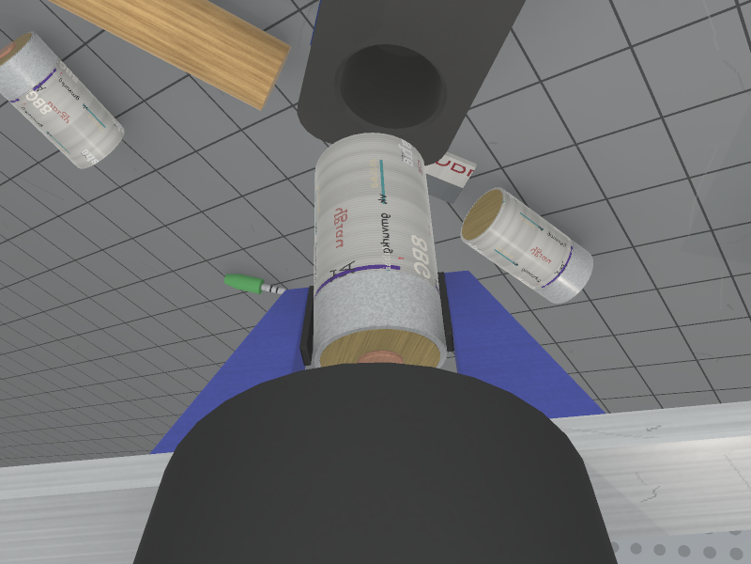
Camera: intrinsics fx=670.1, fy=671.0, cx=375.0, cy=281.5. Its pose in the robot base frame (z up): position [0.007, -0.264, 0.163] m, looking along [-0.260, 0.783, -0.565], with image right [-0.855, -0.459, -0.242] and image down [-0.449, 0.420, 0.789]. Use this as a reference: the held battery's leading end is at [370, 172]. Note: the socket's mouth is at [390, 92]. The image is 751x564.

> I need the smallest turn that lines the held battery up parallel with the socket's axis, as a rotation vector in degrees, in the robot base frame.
[-6, 9, 0]

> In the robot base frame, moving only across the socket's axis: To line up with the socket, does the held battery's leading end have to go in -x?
yes

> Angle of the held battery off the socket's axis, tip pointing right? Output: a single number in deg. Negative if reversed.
-10.5

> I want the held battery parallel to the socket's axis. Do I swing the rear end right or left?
left

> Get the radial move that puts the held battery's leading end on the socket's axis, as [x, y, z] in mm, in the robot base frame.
[-0.8, -0.5, -0.1]

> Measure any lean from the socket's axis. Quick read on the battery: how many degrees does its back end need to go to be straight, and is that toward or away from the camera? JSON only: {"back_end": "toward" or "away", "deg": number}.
{"back_end": "away", "deg": 2.3}

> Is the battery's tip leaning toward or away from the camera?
It's leaning away from the camera.
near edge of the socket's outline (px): [398, 48]
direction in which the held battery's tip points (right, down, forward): [-0.04, -0.82, 0.57]
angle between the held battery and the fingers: 22.0°
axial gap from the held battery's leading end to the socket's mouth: 29 mm
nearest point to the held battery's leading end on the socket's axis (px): [373, 173]
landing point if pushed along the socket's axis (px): [386, 91]
